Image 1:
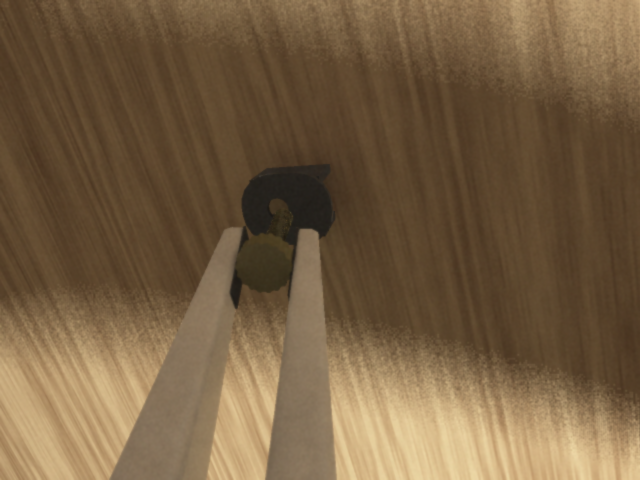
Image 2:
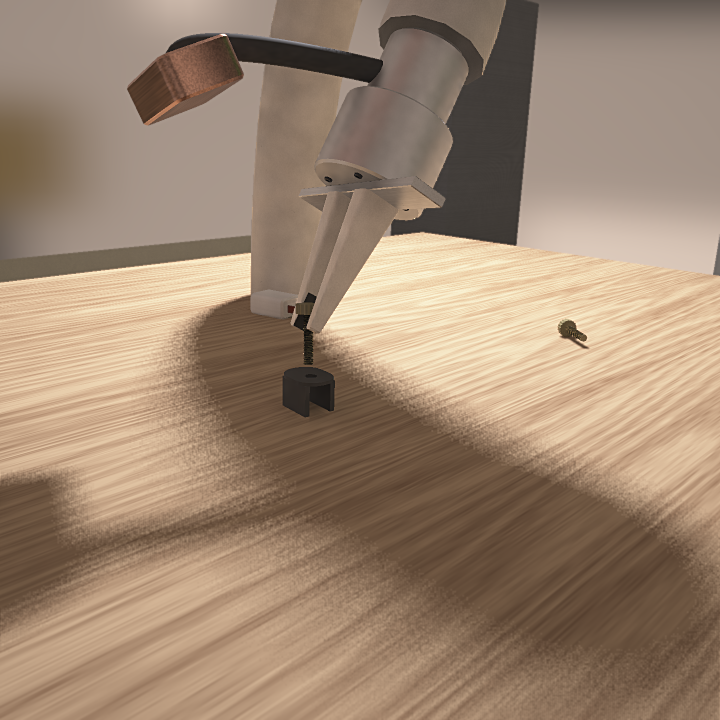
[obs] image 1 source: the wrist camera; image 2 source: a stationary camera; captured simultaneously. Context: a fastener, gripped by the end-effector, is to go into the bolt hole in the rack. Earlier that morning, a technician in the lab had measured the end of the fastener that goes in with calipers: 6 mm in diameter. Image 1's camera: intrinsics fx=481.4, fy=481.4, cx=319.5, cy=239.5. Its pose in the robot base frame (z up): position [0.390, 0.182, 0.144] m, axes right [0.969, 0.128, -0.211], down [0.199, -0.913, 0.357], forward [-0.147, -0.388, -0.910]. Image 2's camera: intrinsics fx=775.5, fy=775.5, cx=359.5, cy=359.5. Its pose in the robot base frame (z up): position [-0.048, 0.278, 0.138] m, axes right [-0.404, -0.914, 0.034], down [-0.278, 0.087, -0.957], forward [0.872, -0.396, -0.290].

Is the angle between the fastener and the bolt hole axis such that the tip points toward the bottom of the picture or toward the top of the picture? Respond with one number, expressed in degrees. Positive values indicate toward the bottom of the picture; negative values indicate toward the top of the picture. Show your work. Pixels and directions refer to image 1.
Tip at [283, 216]
30 mm back along its center line: [266, 259]
If it were straight, that would be at [251, 252]
The difference has a component of 5.5 px toward the bottom of the picture
At about 3.53 px/mm, that's 5.5 / 3.53 = 1.6 mm
Its back end leans asin(1.6 / 30) = 3° that way, so its tip points toward the top of the picture
Answer: -3

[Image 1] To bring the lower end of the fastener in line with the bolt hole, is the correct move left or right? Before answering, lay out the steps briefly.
Tip at [283, 216], bolt hole at [277, 209]
Gap along the axis ≈ 6.0 mm
Pushed straight in, it lands at [288, 211]
Its miss has a component of 11.0 px right
Scale that way ≈ 2.93 px/mm
Offset = 11.0 / 2.93 = 3.8 mm
Answer: left

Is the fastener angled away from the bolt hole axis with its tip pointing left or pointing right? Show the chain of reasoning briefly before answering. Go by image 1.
Tip at [283, 216]
30 mm back along its center line: [266, 259]
If it were straight, that would be at [251, 252]
The difference has a component of 14.8 px right
At about 3.67 px/mm, that's 14.8 / 3.67 = 4.0 mm
Its back end leans asin(4.0 / 30) = 8° that way, so its tip points left
Answer: left
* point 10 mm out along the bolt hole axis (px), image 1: [268, 218]
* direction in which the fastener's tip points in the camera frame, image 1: [0.08, -0.41, 0.91]
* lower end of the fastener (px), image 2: [308, 364]
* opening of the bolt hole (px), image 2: [310, 376]
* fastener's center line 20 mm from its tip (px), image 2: [308, 330]
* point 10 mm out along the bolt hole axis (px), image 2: [310, 359]
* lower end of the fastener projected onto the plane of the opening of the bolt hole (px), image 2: [308, 374]
